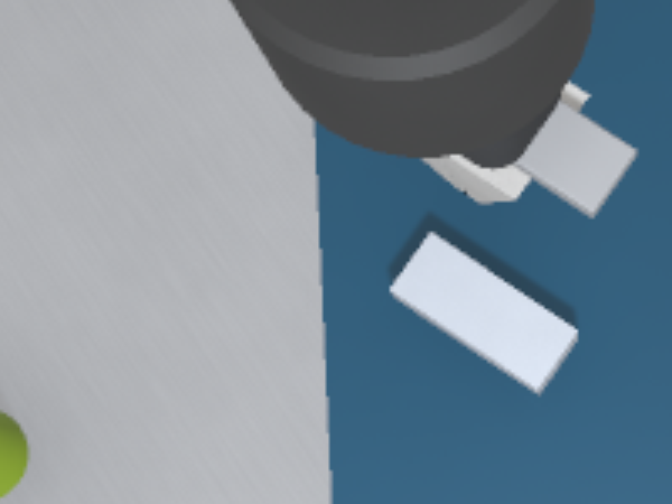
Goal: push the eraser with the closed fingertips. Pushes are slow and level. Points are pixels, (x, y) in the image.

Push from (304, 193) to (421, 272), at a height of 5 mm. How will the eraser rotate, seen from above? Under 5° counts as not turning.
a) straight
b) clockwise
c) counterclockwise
a

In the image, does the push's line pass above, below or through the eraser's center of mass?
Through it

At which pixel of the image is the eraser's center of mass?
(485, 314)

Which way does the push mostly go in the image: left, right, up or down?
right
